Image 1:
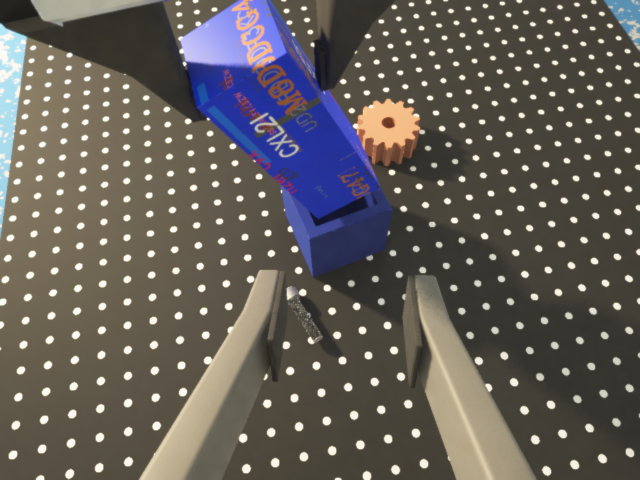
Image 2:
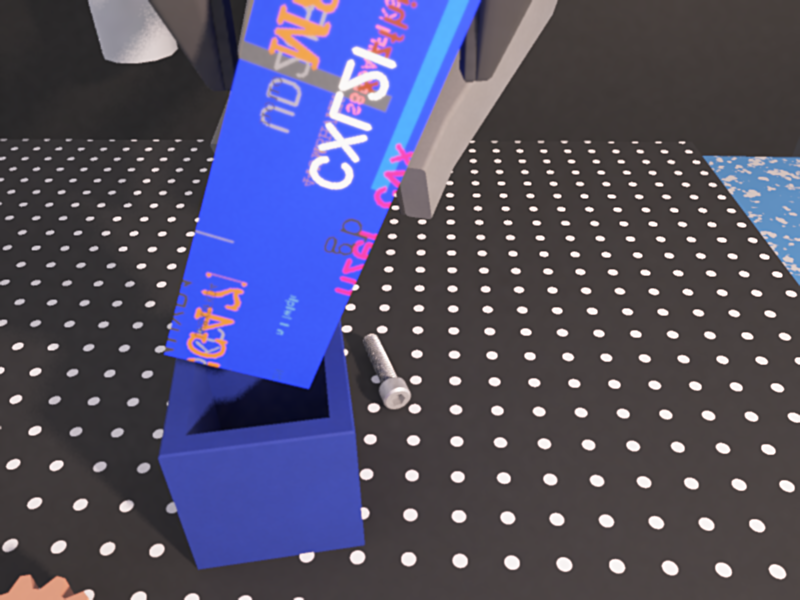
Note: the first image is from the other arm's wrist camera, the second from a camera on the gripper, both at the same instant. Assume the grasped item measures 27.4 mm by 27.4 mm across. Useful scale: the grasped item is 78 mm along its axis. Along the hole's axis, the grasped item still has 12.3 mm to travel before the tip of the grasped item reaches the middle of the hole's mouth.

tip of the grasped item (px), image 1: (338, 176)
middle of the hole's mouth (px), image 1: (334, 189)
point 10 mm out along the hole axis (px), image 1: (334, 175)
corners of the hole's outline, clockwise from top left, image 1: (291, 174), (350, 154), (378, 203), (315, 226)
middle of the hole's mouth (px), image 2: (259, 377)
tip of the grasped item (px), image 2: (247, 326)
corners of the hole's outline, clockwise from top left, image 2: (198, 342), (321, 329), (329, 417), (185, 435)
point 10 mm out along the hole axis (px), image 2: (252, 341)
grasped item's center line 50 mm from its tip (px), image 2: (323, 103)
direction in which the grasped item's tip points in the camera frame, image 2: [-0.38, 0.75, 0.54]
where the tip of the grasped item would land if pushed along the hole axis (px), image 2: (256, 370)
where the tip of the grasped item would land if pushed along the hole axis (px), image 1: (338, 192)
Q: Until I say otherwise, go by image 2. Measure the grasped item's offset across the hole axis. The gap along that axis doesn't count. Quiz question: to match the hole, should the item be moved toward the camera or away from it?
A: Toward it
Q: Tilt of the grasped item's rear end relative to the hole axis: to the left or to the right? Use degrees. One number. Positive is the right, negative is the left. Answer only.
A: 22
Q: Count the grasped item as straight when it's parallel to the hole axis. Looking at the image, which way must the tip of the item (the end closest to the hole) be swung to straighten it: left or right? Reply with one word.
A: right
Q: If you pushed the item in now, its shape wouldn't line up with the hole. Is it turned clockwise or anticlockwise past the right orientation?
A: It's turned clockwise past it.
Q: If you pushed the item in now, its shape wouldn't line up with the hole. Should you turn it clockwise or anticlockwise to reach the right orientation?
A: Turn it anticlockwise.
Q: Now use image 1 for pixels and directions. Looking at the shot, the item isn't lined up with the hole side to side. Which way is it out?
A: Right
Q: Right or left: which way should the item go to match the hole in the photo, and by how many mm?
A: Left, 1.7 mm
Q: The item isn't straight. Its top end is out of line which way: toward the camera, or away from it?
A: toward
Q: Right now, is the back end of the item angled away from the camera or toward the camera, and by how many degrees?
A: Toward the camera, 7 degrees
